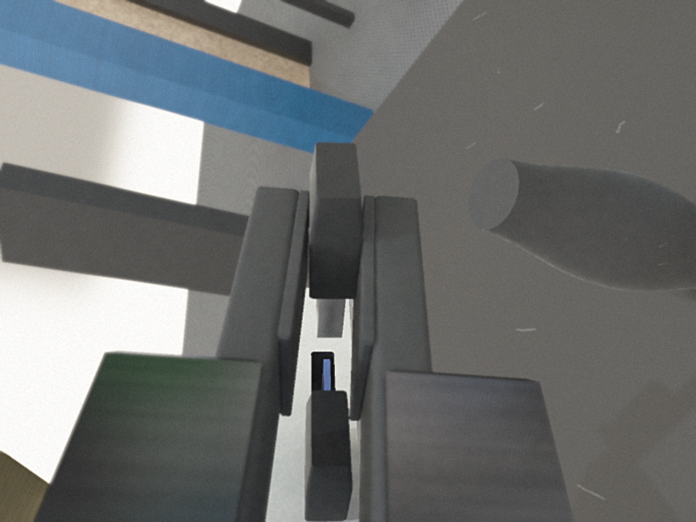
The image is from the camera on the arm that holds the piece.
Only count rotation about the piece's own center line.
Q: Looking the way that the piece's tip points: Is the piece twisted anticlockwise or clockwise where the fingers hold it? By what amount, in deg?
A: Anticlockwise, 5 degrees
